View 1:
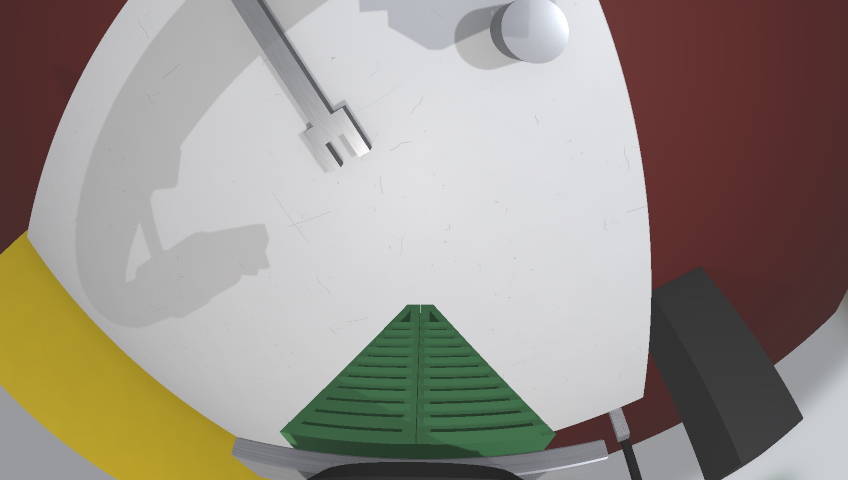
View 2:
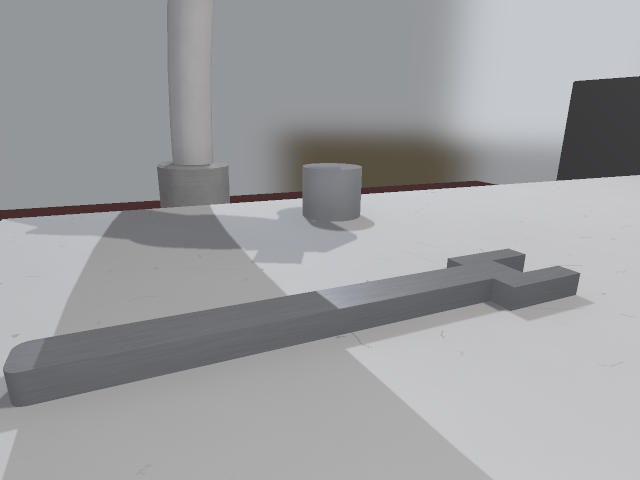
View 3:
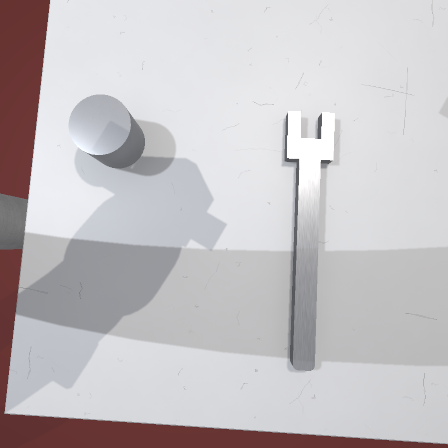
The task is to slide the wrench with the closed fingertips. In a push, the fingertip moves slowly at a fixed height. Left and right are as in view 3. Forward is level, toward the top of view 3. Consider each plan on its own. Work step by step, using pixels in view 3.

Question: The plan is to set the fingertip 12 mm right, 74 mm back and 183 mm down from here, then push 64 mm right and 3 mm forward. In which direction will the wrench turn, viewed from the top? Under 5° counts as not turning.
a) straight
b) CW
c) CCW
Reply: Center of mass: (306, 226)
Path: (261, 163) to (331, 160)
Looking along the push, its line passes 59 mm left of the center of mass.
Pushing on the left turns it clockwise.
Answer: b

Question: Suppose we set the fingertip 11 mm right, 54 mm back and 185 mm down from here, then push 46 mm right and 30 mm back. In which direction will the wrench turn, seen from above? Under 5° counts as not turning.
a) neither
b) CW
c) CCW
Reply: Center of mass: (306, 226)
Path: (260, 142) to (311, 174)
Looking along the push, its line passes 42 mm left of the center of mass.
Pushing on the left turns it clockwise.
Answer: b

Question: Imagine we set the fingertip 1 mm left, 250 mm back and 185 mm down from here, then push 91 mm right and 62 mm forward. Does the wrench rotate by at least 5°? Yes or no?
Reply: Center of mass: (306, 226)
Path: (248, 362) to (350, 290)
Looking along the push, its line passes 69 mm right of the center of mass.
Pushing on the right turns it counterclockwise.
Answer: Yes

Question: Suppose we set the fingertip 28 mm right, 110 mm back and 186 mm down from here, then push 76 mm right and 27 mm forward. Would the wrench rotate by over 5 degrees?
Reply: Center of mass: (306, 226)
Path: (279, 202) to (362, 172)
Looking along the push, its line passes 28 mm left of the center of mass.
Pushing on the left turns it clockwise.
Answer: Yes.

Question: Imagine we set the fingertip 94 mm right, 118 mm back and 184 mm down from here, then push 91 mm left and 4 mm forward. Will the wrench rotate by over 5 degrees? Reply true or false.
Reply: Center of mass: (306, 226)
Path: (352, 211) to (251, 206)
Looking along the push, its line passes 15 mm right of the center of mass.
Pushing on the right turns it counterclockwise.
Answer: true

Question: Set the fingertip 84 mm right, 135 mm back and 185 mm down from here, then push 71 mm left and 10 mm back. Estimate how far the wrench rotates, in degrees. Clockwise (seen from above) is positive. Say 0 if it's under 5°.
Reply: Center of mass: (306, 226)
Path: (342, 230) to (262, 242)
Looking along the push, its line passes 9 mm left of the center of mass.
Pushing on the left turns it clockwise.
Answer: 28
